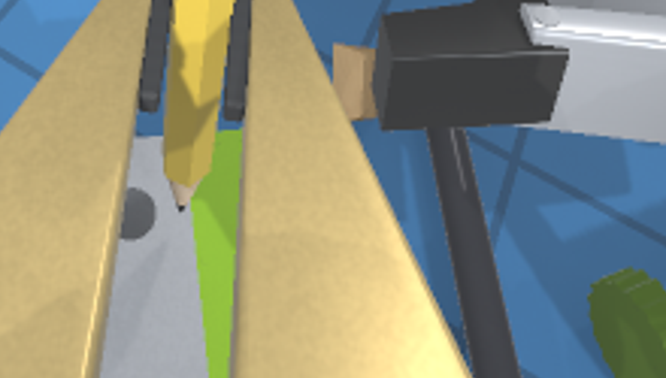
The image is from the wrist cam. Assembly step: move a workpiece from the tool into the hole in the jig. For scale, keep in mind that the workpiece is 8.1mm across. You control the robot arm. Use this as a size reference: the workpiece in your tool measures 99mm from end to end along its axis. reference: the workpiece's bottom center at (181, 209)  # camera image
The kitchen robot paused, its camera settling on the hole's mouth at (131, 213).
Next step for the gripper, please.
Move the workpiece 8.3 mm left and 0.6 mm to the far side. Then push it straight in.
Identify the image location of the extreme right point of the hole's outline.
(156, 216)
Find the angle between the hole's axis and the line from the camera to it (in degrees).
22
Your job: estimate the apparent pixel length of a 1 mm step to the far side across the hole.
6.2
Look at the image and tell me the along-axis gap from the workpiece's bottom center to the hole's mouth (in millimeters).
5.1
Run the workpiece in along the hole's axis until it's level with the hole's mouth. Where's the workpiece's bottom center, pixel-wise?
(178, 222)
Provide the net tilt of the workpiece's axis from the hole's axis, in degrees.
2
